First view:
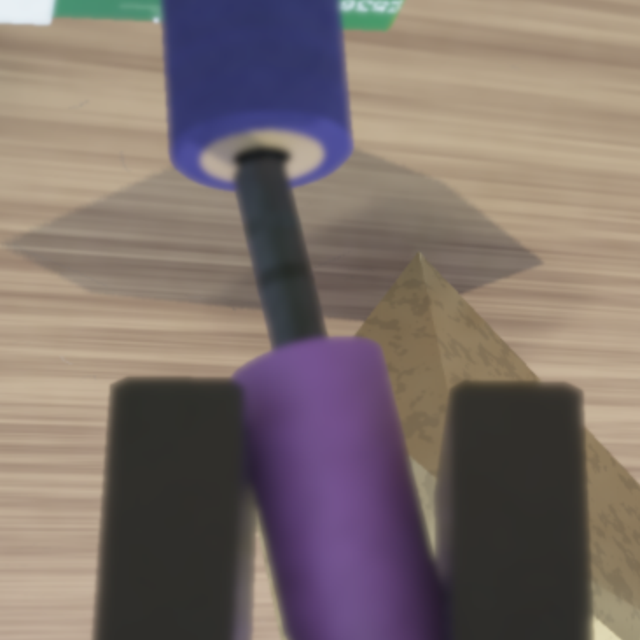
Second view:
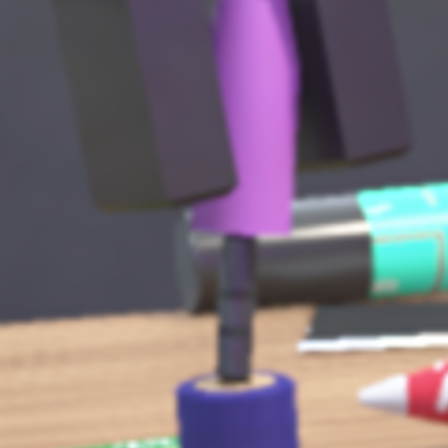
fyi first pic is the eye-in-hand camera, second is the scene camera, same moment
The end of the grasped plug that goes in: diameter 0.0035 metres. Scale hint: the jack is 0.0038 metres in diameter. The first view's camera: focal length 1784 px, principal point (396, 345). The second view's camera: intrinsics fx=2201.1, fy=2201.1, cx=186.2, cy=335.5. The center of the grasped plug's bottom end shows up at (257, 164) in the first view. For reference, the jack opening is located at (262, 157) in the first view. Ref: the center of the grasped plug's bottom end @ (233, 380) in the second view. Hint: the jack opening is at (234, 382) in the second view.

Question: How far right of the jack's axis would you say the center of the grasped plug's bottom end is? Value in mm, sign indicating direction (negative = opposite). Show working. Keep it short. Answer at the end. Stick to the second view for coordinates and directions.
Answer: Tip at (233, 380), jack at (234, 382)
Gap along the axis ≈ 0.3 mm
Pushed straight in, it lands at (233, 383)
Its miss has a component of 1.5 px left
Scale that way ≈ 10.5 px/mm
Offset = 1.5 / 10.5 = 0.1 mm
=> -0.1
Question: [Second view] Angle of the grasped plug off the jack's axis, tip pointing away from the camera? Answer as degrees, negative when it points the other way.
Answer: -5
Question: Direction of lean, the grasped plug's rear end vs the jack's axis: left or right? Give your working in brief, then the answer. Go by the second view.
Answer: Tip at (233, 380)
30 mm back along its center line: (248, 62)
If it were straight, that would be at (211, 63)
The difference has a component of 37.2 px right
At about 10.7 px/mm, that's 37.2 / 10.7 = 3.5 mm
Its rear end leans asin(3.5 / 30) = 7° that way, so its tip points left
=> right
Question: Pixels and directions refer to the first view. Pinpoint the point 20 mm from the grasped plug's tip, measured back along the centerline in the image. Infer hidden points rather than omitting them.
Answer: (327, 461)
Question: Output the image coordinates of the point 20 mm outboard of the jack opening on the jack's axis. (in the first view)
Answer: (284, 464)
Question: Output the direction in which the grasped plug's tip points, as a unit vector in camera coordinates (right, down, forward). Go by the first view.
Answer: [-0.24, -0.91, 0.33]
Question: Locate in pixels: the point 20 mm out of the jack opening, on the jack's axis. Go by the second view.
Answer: (220, 173)
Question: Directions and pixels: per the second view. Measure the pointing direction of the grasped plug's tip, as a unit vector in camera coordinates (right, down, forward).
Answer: [-0.05, 1.00, 0.07]
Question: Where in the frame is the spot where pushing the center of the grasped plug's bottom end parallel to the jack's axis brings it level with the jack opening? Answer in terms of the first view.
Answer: (257, 160)
